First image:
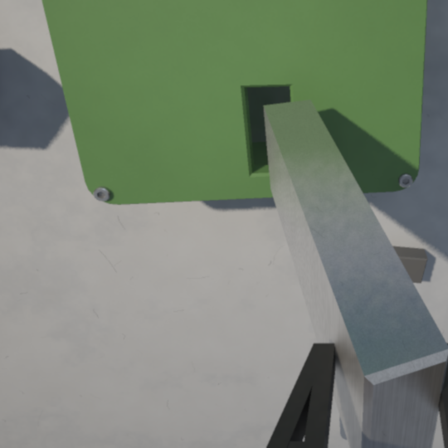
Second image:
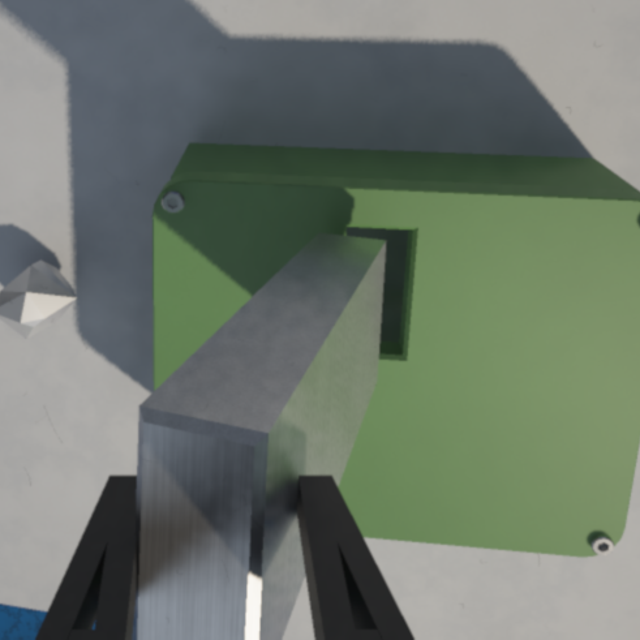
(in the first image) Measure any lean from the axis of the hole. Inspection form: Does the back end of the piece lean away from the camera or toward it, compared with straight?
The back end leans 5.2° away from the camera.
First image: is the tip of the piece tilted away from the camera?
no
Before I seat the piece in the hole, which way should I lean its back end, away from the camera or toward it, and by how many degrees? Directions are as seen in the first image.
Toward the camera, by 5.2 degrees.
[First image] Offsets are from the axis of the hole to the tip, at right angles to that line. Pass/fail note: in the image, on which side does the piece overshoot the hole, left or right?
Right
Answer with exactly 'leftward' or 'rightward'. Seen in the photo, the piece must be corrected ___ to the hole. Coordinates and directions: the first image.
leftward
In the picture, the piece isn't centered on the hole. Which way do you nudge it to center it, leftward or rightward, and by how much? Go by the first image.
Leftward, 7.2 mm
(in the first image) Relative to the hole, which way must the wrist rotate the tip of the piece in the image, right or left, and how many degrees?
Right, 15.5 degrees
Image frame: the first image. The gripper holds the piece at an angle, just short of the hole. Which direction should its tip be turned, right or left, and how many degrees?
Right, 15.5 degrees
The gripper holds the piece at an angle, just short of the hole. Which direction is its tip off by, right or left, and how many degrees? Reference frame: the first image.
Left, 15.5 degrees
